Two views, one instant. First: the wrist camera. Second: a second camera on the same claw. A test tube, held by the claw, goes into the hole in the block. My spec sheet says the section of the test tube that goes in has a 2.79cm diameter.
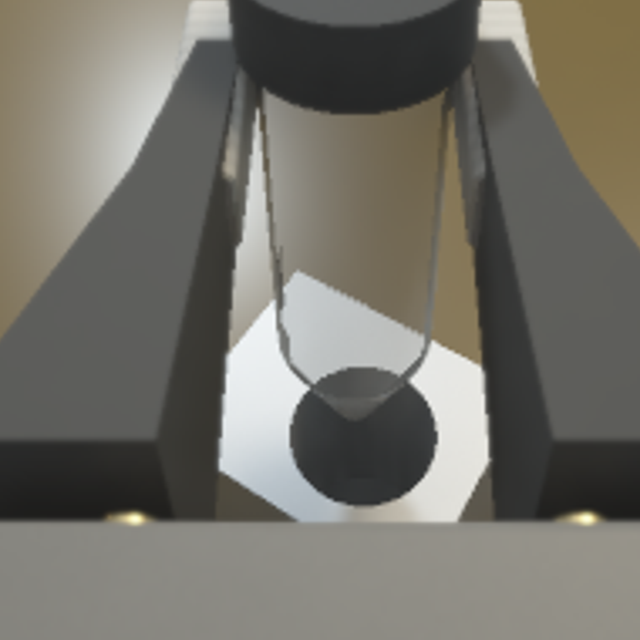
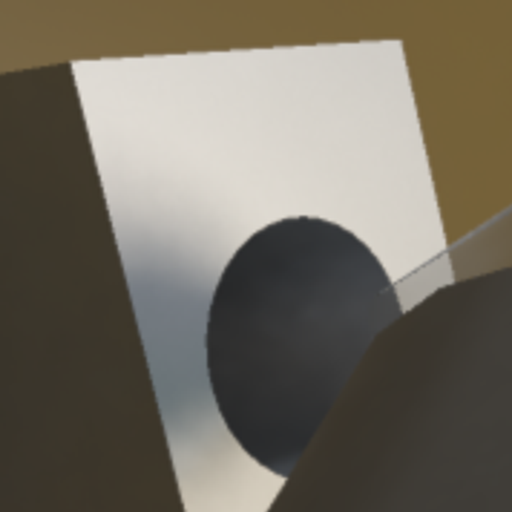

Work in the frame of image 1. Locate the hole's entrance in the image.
(363, 432)
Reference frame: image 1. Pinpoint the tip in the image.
(354, 403)
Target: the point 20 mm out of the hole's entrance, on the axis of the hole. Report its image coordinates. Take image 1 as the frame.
(363, 377)
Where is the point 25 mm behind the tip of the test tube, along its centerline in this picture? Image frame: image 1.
(354, 329)
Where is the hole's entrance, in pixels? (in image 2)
(316, 347)
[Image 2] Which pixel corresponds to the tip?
(389, 321)
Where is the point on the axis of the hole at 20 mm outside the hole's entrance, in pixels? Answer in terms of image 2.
(478, 324)
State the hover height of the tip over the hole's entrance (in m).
0.0098 m
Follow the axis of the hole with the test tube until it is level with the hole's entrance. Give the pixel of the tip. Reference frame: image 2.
(310, 332)
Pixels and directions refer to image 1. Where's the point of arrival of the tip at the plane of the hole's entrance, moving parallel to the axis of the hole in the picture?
(354, 429)
